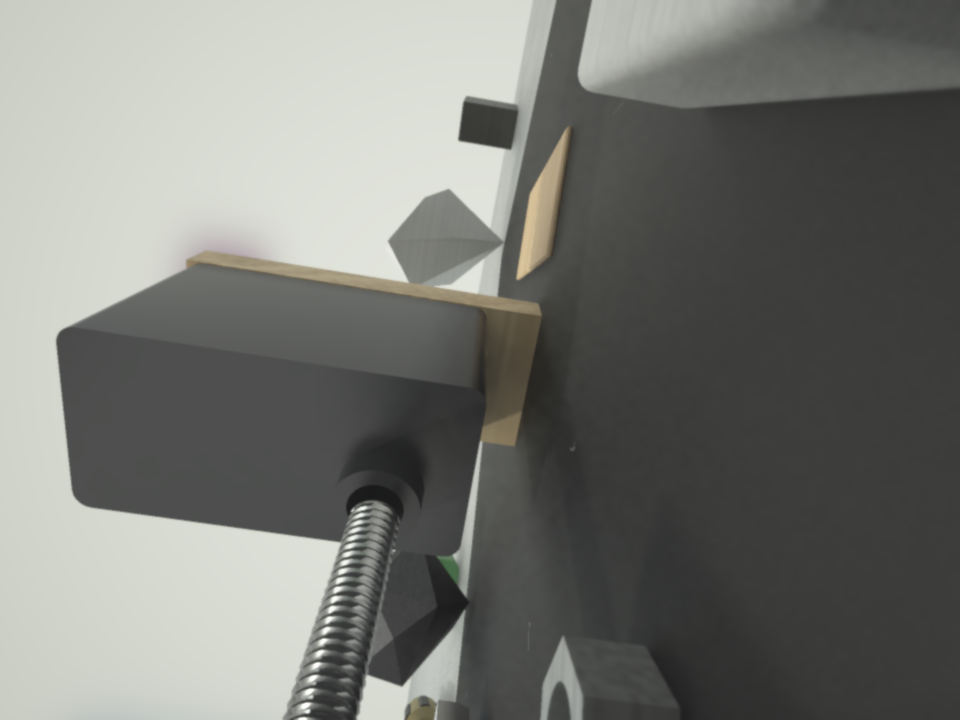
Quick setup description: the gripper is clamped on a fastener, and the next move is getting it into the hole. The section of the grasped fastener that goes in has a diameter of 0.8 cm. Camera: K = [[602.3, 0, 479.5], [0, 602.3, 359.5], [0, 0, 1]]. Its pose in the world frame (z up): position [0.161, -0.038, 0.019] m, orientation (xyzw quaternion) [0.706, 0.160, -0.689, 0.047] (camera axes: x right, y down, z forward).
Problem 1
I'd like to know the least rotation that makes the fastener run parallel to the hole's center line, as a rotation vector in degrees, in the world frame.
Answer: [0, 0, 4]

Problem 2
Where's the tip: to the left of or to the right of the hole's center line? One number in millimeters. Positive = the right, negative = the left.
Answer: 0

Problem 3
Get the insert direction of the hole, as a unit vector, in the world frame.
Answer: [-1.00, 0.09, 0.00]

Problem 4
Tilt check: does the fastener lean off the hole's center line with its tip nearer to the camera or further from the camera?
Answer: nearer

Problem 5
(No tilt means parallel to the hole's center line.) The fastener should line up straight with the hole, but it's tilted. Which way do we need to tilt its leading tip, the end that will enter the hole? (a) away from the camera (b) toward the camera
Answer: a

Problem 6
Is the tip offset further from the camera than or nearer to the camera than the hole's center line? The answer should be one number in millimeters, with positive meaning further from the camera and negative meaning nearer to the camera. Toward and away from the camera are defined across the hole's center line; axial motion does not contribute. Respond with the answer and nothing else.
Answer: 0

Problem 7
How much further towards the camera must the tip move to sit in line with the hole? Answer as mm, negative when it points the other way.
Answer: 0

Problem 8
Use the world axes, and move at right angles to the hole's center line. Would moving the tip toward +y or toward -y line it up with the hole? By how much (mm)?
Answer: 1 mm +y

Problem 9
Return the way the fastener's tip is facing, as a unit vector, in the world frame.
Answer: [-0.99, 0.15, 0.00]
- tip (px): (374, 518)
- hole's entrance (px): (375, 509)
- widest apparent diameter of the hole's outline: 58 px
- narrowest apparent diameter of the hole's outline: 48 px
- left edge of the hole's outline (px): (346, 502)
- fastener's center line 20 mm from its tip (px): (346, 623)
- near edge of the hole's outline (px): (381, 486)
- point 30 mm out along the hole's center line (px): (328, 668)
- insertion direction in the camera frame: [0.01, -0.37, 0.93]
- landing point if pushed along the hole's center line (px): (376, 512)
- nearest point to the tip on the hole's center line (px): (373, 515)
